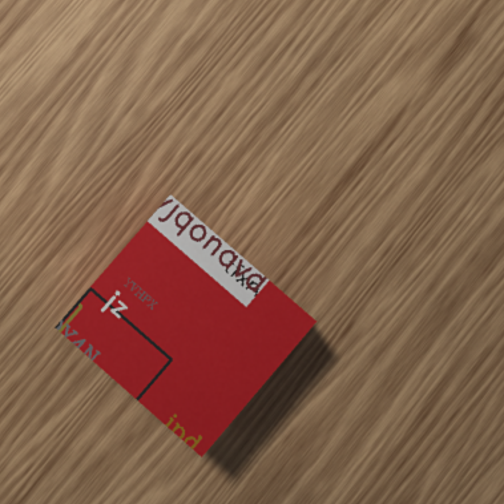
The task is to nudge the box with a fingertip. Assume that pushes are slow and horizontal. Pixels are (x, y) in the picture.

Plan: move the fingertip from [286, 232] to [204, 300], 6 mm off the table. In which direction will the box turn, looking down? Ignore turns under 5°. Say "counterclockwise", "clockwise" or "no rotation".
no rotation
